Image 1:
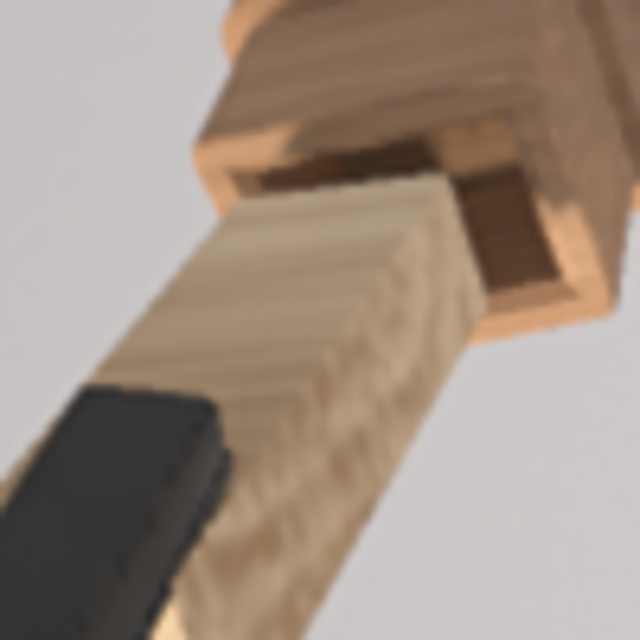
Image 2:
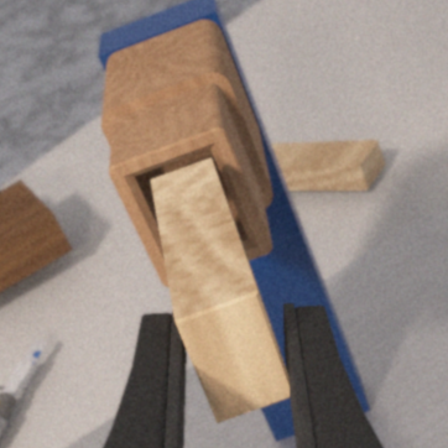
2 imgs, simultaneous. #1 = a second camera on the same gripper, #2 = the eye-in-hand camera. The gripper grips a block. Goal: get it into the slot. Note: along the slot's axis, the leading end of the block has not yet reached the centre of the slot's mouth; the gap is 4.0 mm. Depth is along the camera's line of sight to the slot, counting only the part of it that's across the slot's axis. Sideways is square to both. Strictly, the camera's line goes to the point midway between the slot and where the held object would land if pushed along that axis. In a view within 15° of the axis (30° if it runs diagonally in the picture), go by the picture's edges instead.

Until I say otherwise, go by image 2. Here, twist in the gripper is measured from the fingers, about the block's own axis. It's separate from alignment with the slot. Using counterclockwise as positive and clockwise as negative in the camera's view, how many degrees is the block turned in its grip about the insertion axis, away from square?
+16°
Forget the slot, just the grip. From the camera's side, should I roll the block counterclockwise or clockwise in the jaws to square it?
clockwise
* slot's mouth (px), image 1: [410, 234]
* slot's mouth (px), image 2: [193, 212]
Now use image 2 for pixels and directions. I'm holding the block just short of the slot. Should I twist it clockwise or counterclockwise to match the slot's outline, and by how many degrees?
Counterclockwise, 2 degrees.
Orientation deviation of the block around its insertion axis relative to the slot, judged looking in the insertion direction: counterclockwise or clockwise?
clockwise
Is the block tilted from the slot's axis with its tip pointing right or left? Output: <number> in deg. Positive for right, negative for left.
-4
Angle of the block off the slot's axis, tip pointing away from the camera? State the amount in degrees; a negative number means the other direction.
7
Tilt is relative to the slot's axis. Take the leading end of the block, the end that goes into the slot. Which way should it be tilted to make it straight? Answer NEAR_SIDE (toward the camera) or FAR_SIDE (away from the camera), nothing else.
NEAR_SIDE
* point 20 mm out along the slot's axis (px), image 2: [197, 273]
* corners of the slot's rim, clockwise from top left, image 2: [133, 179], [210, 151], [249, 243], [176, 268]
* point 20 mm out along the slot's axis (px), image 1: [365, 383]
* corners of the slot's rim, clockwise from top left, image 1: [250, 179], [501, 125], [563, 287], [324, 337]
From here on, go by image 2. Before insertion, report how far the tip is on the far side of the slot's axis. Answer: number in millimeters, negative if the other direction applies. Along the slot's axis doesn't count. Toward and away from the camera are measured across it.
-2.5
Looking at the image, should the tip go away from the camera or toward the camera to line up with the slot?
away
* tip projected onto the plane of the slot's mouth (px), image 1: [374, 225]
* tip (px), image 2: [196, 209]
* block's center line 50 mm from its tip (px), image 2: [234, 351]
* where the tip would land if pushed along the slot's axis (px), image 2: [195, 198]
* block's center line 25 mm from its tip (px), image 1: [246, 424]
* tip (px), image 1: [365, 252]
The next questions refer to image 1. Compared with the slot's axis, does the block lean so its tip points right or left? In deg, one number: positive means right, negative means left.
8
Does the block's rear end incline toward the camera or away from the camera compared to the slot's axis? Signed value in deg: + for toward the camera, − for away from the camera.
1
